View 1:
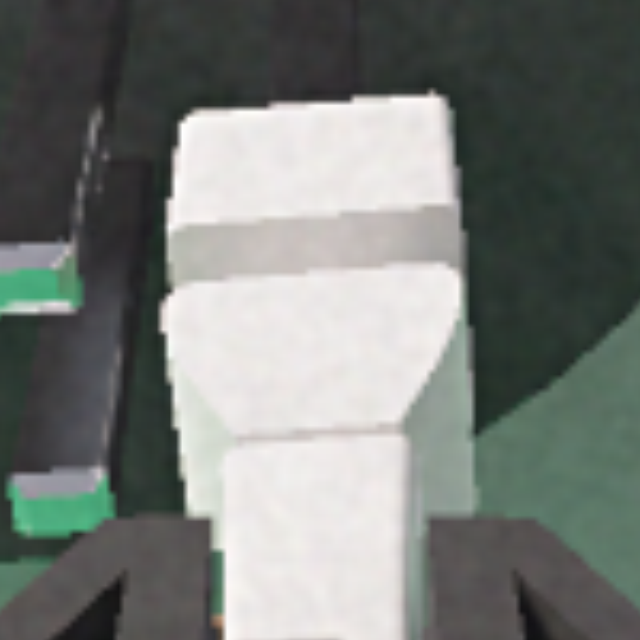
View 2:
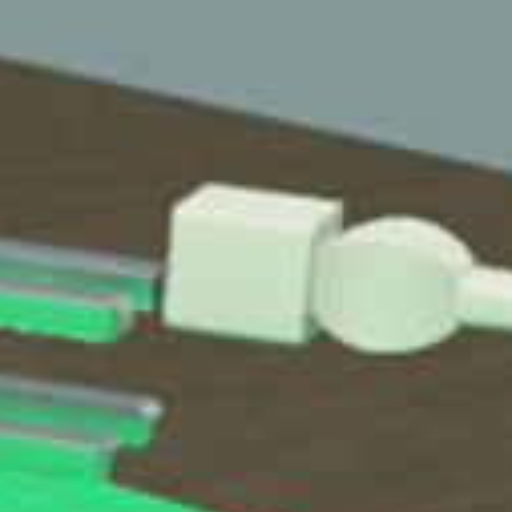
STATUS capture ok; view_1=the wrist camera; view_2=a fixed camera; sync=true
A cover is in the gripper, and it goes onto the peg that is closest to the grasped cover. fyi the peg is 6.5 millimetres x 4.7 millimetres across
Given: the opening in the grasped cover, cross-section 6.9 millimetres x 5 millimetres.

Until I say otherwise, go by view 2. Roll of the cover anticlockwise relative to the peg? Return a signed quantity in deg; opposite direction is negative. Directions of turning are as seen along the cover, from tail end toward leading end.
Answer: 0.0
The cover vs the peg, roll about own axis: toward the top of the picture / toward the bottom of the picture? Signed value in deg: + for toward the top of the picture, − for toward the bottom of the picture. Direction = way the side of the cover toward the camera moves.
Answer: 0.0
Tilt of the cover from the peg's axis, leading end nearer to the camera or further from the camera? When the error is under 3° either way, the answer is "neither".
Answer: neither
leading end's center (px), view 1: [323, 211]
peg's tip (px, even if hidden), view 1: [314, 263]
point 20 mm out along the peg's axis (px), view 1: [314, 419]
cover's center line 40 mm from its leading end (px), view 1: [321, 561]
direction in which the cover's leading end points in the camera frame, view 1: [0.00, -0.49, 0.87]
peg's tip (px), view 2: [168, 289]
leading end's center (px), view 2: [186, 254]
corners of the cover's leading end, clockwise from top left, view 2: [174, 206], [209, 183], [197, 301], [162, 327]
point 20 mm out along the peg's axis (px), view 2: [337, 313]
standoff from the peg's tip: 1.5 mm
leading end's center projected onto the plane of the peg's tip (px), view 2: [174, 252]
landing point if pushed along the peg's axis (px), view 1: [323, 201]
